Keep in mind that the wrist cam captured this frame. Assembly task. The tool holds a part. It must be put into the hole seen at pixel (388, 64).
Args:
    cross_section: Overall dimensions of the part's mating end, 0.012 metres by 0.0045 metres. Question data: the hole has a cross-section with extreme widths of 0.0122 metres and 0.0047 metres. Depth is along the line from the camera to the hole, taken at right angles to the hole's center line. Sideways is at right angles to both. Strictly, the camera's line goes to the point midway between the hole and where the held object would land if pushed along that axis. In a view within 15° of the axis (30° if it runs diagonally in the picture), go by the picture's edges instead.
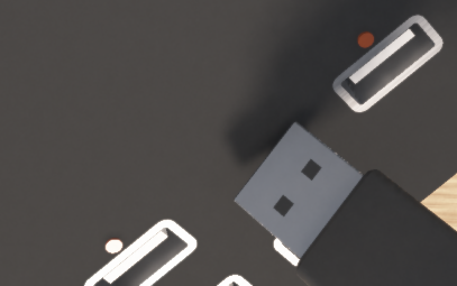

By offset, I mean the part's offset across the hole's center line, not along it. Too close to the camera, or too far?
Too far.
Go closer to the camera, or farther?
Closer.
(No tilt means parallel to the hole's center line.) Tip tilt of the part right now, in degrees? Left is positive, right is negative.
+23°
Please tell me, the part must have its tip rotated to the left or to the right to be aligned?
To the right.
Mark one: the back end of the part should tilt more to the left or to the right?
left
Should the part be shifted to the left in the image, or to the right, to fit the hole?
It should be shifted to the right.
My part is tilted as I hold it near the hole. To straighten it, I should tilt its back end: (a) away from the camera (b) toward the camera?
b
